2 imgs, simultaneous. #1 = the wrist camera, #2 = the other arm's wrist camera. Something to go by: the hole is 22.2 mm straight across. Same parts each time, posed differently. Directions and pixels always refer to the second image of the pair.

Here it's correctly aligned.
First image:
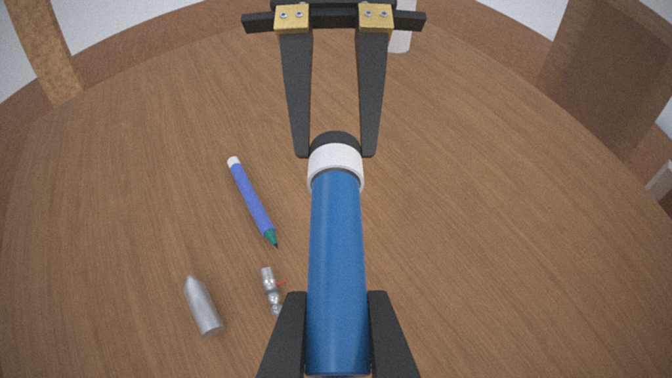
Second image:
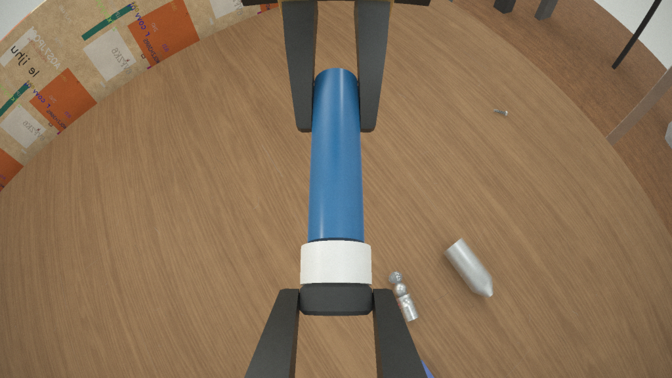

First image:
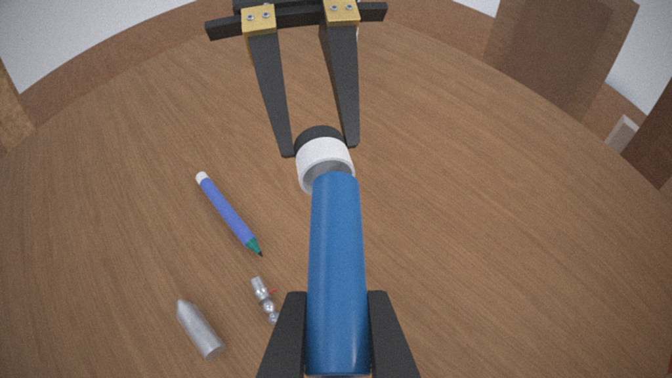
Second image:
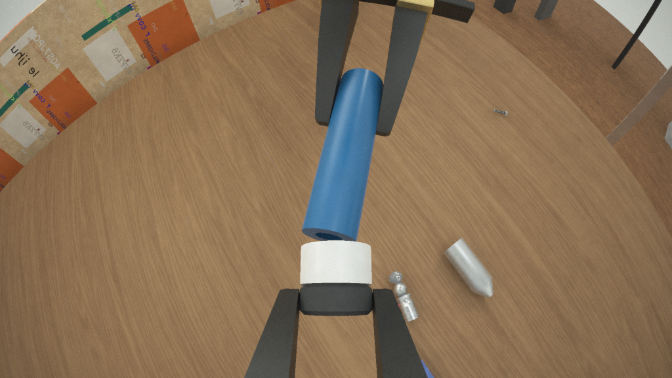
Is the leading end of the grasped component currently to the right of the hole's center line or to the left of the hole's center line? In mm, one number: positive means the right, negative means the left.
-2.6

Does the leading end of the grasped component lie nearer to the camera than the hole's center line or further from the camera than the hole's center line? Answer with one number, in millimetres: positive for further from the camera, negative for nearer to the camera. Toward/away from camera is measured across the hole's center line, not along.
1.7
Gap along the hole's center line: 4.5 mm
